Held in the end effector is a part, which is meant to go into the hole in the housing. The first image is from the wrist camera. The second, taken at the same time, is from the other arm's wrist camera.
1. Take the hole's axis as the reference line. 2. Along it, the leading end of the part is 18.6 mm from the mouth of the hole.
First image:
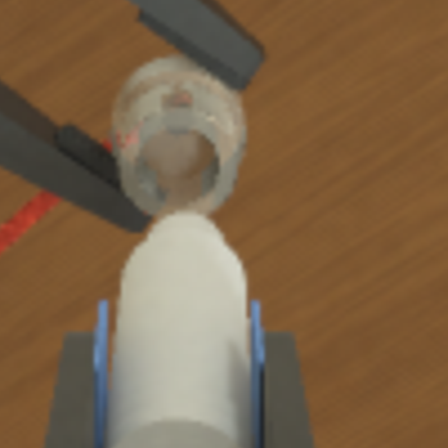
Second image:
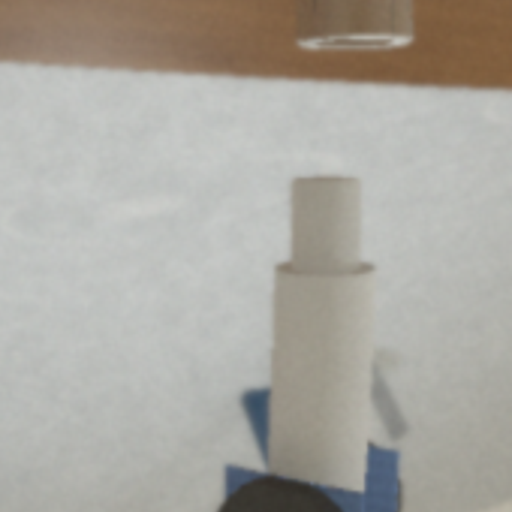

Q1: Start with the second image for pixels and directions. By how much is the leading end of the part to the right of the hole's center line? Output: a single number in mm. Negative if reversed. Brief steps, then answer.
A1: Tip at (326, 178), hole at (354, 43)
Gap along the axis ≈ 18.6 mm
Pushed straight in, it lands at (324, 46)
Its miss has a component of 30.3 px left
Scale that way ≈ 7.18 px/mm
Offset = 30.3 / 7.18 = 4.2 mm
Answer: -4.2

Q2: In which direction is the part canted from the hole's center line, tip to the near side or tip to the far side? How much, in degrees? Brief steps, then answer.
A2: Tip at (326, 178)
30 mm back along its center line: (321, 383)
If it were straight, that would be at (323, 383)
The difference has a component of 0.7 px to the near side
At about 2.3 px/mm, that's 0.7 / 2.3 = 0.3 mm
Its rear end leans asin(0.3 / 30) = 1° that way, so its tip points to the far side
Answer: 1° to the far side

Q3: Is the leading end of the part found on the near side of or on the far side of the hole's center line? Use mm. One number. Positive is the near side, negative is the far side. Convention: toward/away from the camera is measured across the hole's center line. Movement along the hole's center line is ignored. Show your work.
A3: The second image: tip at (326, 178), hole at (354, 43)
The first image: tip at (184, 249), hole at (178, 166)
Let g be the gap along the axis, d the offset away from the second image's camera, and s the offset to the right in the second image
s ≈ -4.2 mm
In the second image it looks 18.7 mm out along the axis: 0.99 g + 0.11 d = 18.7
In the first image it looks 0.8 mm across the axis (right is positive): 0.93 d + 0.38 s = 0.8
Solving: g = 18.6 mm, d = 2.6 mm
Answer: -2.6
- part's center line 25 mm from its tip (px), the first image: (182, 328)
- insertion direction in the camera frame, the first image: [0.00, -0.21, 0.98]
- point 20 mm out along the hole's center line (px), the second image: (357, 190)
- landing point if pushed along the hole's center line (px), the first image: (184, 202)
